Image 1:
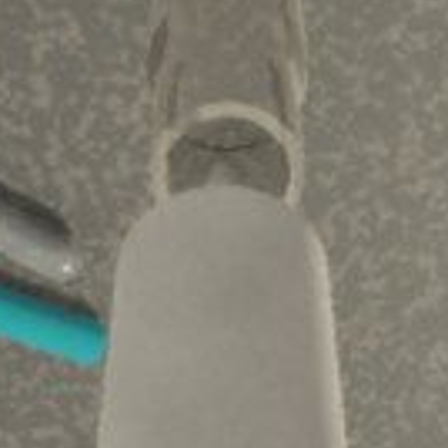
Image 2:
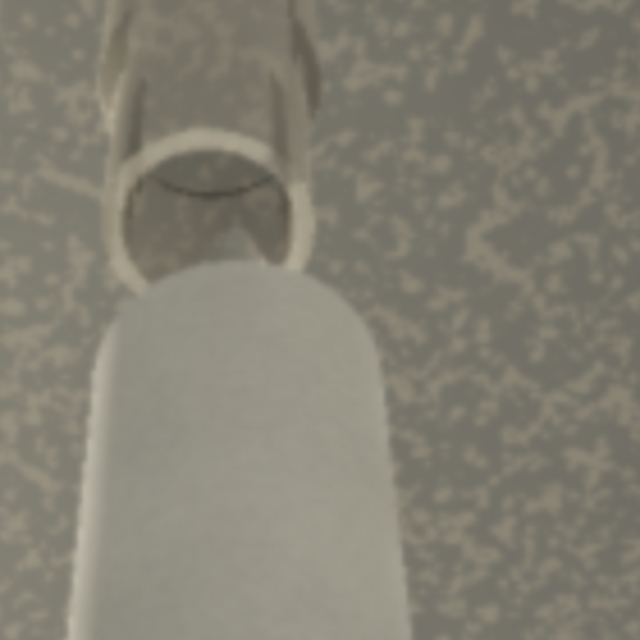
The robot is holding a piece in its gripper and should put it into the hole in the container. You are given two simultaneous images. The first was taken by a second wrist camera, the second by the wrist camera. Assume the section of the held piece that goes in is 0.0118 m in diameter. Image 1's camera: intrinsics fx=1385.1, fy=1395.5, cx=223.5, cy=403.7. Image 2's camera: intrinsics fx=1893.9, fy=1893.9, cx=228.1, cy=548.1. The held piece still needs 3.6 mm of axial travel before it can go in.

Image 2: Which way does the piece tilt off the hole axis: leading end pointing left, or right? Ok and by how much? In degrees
0 deg
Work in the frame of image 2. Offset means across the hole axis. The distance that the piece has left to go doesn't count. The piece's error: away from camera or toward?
Toward the camera.
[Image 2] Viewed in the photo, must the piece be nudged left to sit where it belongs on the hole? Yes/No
Yes
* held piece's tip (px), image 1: [222, 171]
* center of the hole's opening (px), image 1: [227, 174]
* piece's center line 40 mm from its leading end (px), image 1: [221, 400]
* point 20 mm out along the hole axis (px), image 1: [227, 273]
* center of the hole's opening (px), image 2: [208, 228]
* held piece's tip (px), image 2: [236, 240]
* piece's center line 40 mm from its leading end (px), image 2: [239, 552]
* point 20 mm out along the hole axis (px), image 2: [206, 361]
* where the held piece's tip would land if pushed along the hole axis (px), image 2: [236, 219]
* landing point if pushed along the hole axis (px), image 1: [222, 155]
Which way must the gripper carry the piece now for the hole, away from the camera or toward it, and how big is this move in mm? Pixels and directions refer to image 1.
Away from the camera, 2.4 mm.
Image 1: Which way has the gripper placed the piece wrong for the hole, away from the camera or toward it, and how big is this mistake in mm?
Toward the camera, 2.4 mm.
